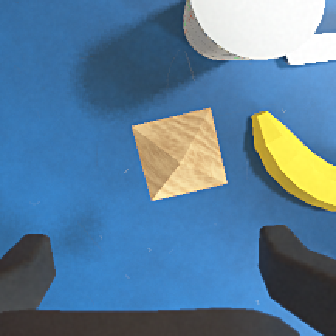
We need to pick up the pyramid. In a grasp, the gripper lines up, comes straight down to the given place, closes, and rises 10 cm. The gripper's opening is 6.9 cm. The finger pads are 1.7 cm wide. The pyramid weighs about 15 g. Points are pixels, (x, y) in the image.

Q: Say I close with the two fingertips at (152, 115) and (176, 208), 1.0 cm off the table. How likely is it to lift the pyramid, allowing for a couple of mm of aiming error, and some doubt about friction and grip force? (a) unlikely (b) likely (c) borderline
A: a
